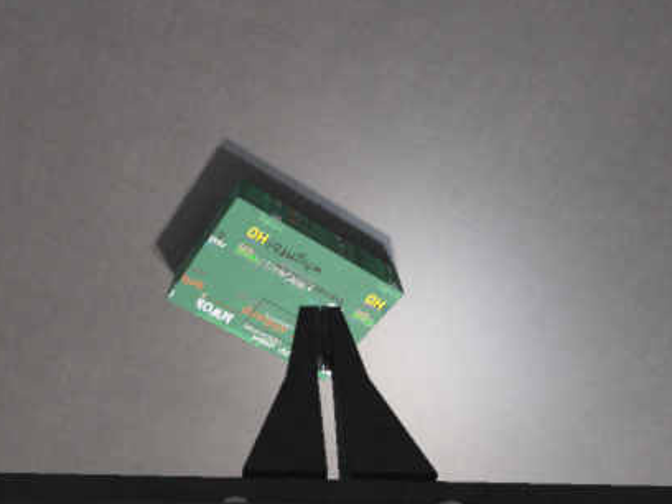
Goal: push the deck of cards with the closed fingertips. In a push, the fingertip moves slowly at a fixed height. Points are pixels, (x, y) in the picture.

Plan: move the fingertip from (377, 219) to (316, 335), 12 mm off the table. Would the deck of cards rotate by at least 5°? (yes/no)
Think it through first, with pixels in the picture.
In the picture, it goes mostly down.
The center of mass is at (284, 284). Projected to the push's height, it's at (284, 289).
The push's line passes right of the center of mass.
Pushing down, right of the center of mass, turns it clockwise.
Answer: yes
